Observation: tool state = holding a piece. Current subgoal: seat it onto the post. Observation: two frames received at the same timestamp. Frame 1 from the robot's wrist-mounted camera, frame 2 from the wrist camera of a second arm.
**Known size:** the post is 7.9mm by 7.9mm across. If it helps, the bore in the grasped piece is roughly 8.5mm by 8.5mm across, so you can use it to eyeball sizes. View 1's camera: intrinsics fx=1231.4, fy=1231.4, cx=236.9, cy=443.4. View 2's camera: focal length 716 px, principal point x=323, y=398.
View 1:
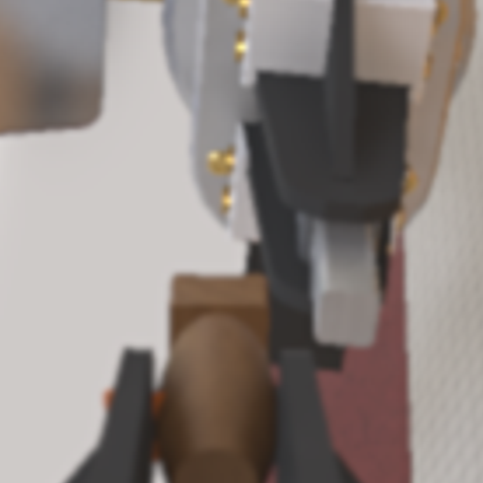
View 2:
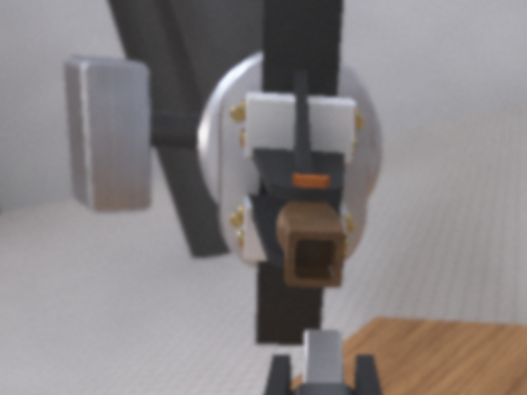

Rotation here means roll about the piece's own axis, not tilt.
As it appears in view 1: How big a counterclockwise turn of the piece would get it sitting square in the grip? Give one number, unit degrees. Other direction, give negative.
0
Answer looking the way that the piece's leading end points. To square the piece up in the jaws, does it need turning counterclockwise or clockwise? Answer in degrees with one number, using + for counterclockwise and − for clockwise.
0
